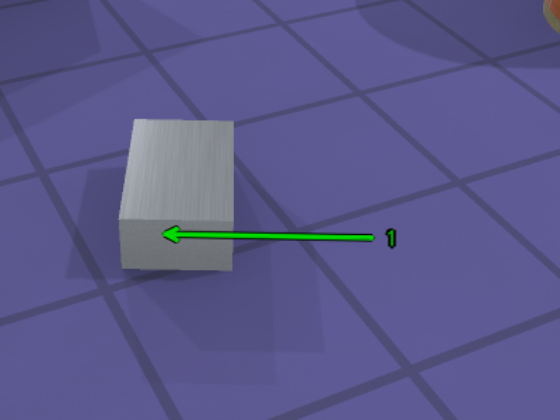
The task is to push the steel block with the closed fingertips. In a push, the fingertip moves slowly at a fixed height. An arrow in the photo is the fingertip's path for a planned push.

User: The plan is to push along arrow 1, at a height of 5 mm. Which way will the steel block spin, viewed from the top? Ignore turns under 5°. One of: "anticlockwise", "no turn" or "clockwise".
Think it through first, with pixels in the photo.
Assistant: The push goes from [371, 237] to [165, 234].
In the photo, it goes mostly left.
The center of mass is at [180, 191]. Projected to the push's height, it's at [180, 201].
The push's line passes below the center of mass.
Pushing left, below the center of mass, turns it clockwise.
Answer: clockwise
